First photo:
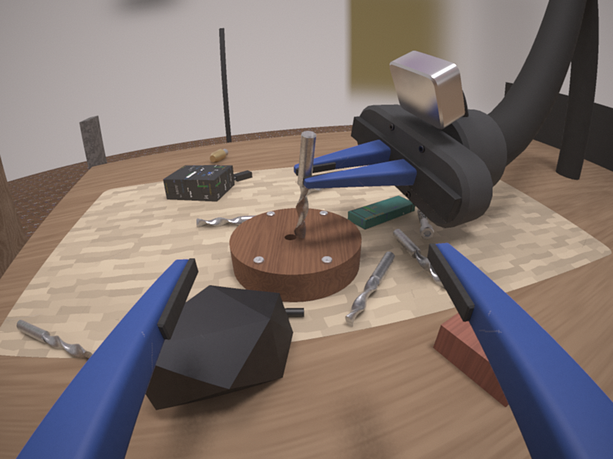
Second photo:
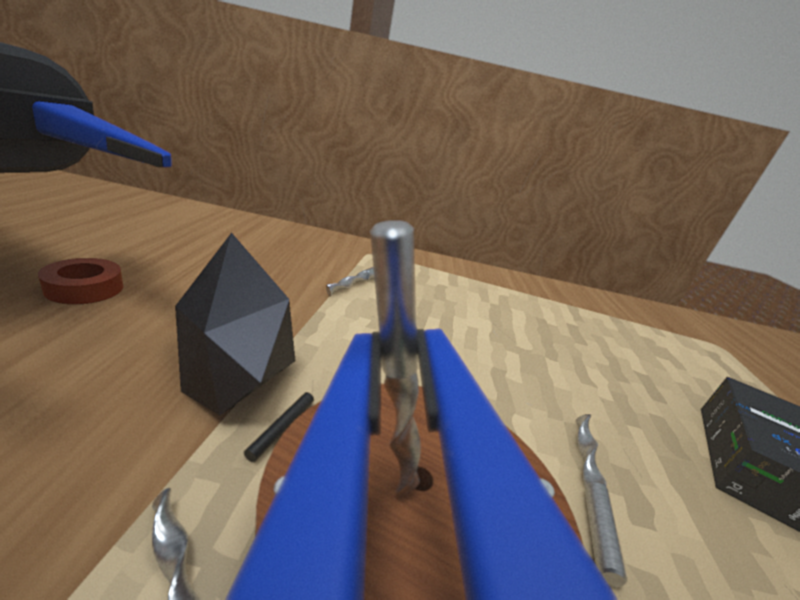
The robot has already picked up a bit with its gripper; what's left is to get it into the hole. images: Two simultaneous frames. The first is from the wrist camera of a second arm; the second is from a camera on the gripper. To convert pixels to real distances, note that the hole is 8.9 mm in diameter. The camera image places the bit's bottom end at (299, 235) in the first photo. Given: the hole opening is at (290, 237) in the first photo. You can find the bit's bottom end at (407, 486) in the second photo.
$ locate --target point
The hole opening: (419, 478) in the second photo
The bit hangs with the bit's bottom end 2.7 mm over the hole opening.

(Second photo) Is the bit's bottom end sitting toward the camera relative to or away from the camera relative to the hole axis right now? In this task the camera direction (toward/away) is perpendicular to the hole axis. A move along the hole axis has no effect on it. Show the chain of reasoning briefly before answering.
The second photo: lower end at (407, 486), hole at (419, 478)
The first photo: lower end at (299, 235), hole at (290, 237)
Let g be the gap along the axis, d the offset away from the second photo's camera, and s the offset to the right in the second photo
s ≈ -2.7 mm
In the second photo it looks -3.4 mm out along the axis: 0.63 g + 0.78 d + 0.01 s = -3.4
In the first photo it looks 1.0 mm out along the axis: 0.87 g + 0.49 s = 1.0
Solving: g = 2.7 mm, d = -6.5 mm
Answer: toward
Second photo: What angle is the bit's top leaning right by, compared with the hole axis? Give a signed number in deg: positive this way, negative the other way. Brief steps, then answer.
Lower end at (407, 486)
50 mm back along its center line: (399, 348)
If it were straight, that would be at (453, 352)
The difference has a component of 51.4 px left
At about 4.27 px/mm, that's 51.4 / 4.27 = 12.0 mm
Its top leans asin(12.0 / 50) = 14° that way, so its lower end points right
Answer: -14
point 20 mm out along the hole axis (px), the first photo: (289, 212)
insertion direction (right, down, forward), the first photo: [0.02, 0.88, 0.48]
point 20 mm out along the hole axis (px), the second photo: (435, 434)
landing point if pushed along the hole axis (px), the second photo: (405, 491)
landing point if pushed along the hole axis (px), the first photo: (299, 238)
